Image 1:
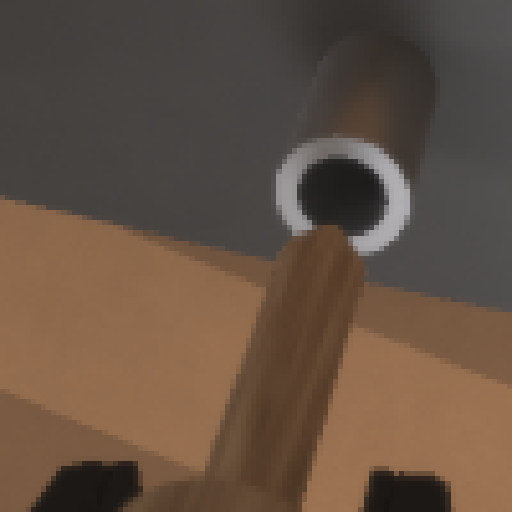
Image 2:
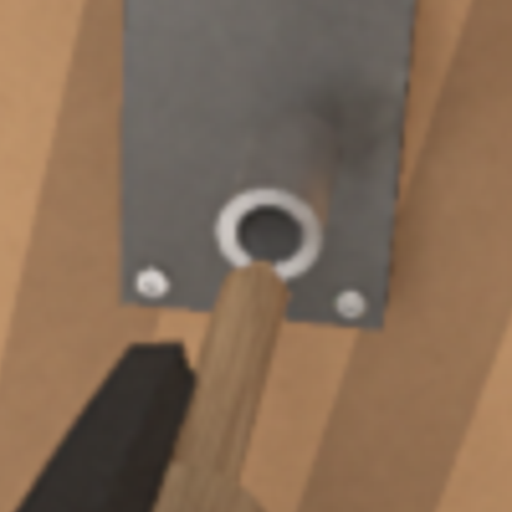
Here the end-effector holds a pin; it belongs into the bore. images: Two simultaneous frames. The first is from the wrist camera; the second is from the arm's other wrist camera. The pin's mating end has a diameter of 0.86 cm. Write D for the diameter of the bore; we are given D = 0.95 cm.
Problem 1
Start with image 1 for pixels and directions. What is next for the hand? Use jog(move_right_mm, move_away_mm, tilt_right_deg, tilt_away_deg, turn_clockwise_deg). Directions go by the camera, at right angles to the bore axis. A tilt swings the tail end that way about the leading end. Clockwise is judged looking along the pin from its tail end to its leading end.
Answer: jog(-0.1, 0.4, 0, 0, 0)

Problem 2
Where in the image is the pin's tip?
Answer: (329, 241)

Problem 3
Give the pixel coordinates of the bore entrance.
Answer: (342, 197)

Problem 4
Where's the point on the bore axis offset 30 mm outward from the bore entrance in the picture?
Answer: (290, 362)

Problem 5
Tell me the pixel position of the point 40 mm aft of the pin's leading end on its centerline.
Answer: (252, 489)

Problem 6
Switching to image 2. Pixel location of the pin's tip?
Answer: (261, 272)

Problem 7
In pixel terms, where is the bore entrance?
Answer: (269, 235)

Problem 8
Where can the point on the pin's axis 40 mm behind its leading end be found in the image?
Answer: (200, 468)

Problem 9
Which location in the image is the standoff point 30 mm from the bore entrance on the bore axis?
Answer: (229, 363)

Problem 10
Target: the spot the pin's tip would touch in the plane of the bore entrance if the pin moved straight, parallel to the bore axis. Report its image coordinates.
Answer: (272, 236)

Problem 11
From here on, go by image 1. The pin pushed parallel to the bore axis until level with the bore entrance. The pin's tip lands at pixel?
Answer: (344, 194)
